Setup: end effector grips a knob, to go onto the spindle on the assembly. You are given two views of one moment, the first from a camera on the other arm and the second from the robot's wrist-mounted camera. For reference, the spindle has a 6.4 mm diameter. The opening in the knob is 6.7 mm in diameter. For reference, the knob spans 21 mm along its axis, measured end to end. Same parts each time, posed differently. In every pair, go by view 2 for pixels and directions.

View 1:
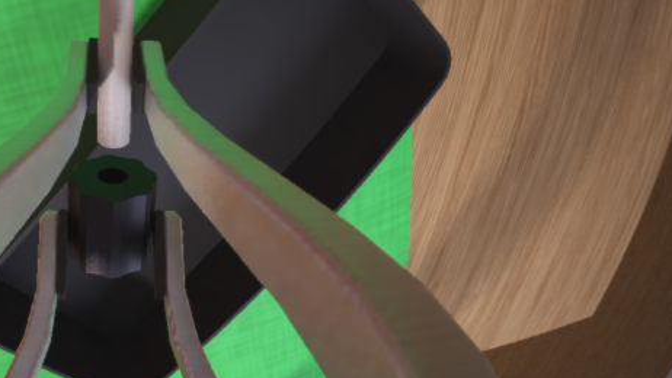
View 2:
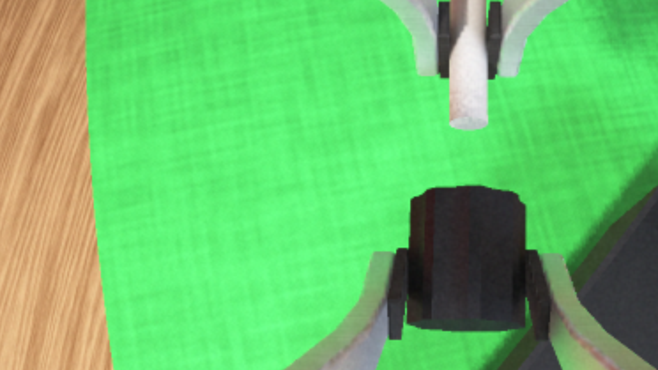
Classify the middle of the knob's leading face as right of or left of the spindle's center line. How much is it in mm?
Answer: 0 mm
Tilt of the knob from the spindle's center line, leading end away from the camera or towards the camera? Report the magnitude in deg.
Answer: Away, 3°
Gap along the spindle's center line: 12 mm

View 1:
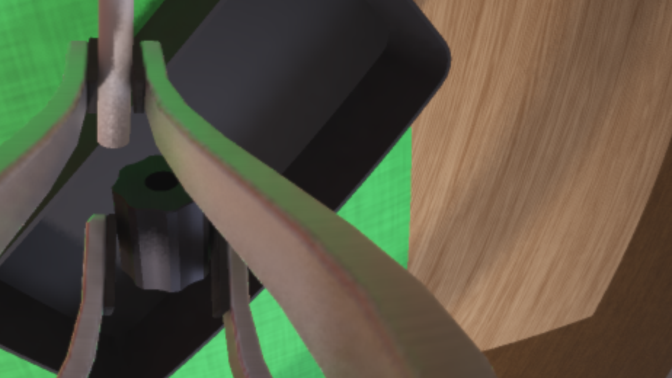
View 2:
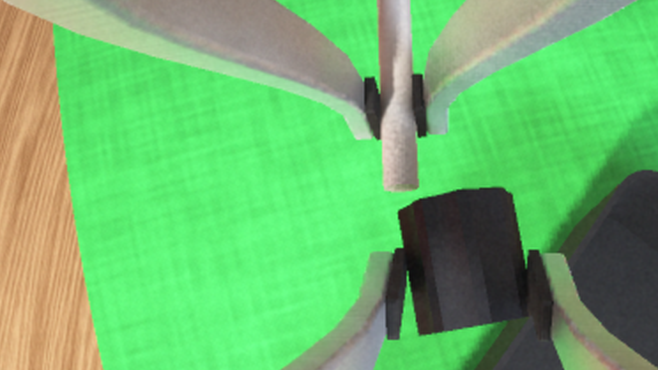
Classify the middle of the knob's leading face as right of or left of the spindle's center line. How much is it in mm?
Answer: Right, 9 mm
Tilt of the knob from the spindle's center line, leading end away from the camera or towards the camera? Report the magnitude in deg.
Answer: 0°
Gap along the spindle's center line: 5 mm

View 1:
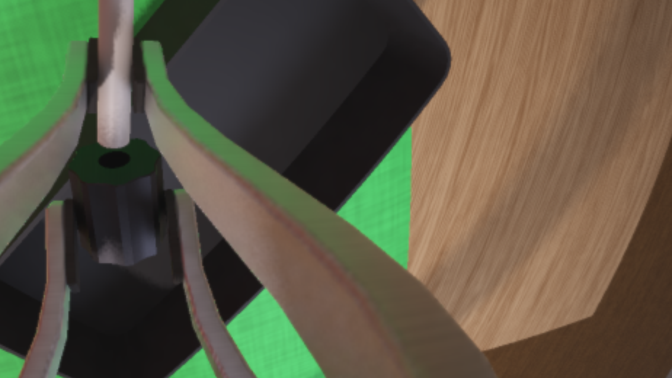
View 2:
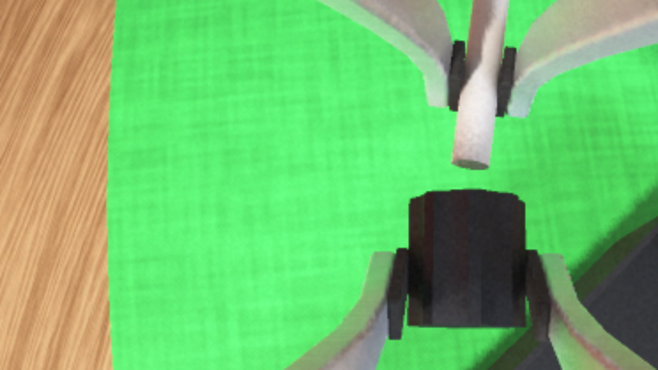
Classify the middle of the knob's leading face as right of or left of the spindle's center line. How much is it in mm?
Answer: 0 mm
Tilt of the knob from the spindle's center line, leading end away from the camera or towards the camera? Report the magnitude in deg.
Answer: Away, 1°
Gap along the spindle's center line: 6 mm

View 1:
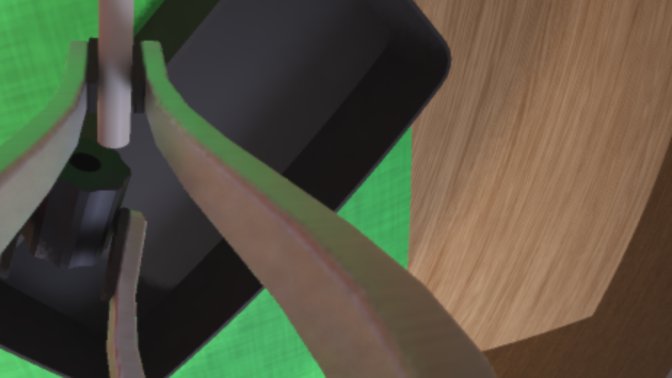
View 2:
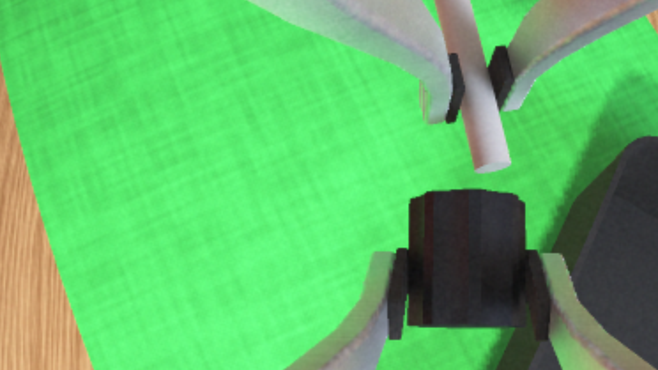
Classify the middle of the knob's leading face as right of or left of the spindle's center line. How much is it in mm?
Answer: Left, 5 mm
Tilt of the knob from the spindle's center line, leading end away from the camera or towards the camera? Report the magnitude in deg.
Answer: Away, 2°
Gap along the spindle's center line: 5 mm

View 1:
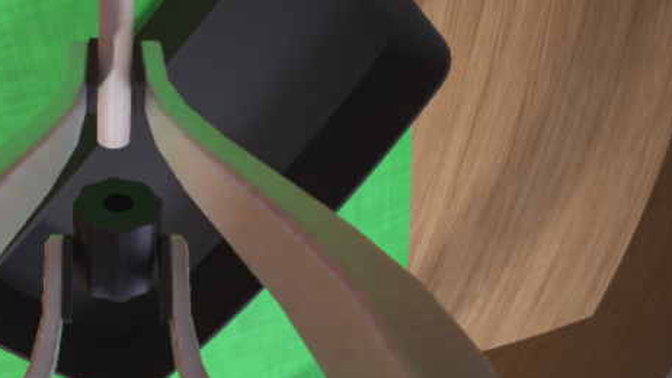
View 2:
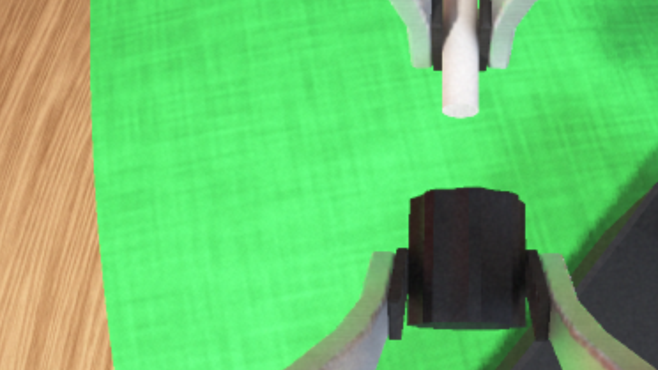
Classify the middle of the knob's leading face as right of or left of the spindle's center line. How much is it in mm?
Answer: Right, 1 mm
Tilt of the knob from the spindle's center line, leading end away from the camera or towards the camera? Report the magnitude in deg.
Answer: Towards, 1°
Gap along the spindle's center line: 16 mm

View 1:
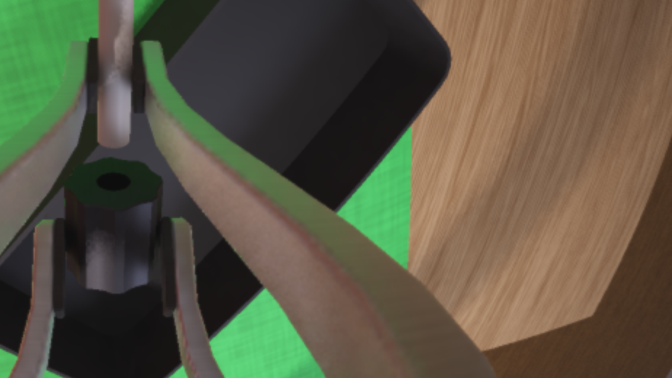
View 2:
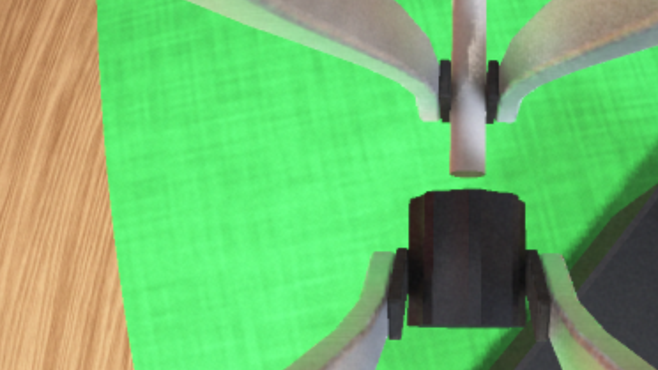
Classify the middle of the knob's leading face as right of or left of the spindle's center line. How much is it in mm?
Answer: 0 mm
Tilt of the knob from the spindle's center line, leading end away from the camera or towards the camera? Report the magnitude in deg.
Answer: Away, 2°
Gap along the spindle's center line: 6 mm
